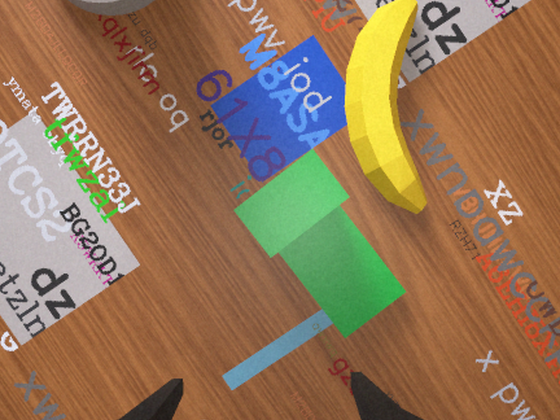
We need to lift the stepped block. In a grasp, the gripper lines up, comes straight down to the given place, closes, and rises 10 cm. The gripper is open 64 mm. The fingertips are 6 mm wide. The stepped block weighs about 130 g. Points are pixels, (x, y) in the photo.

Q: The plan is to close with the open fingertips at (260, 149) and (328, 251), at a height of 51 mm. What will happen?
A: It's held firmly, and lifts cleanly.
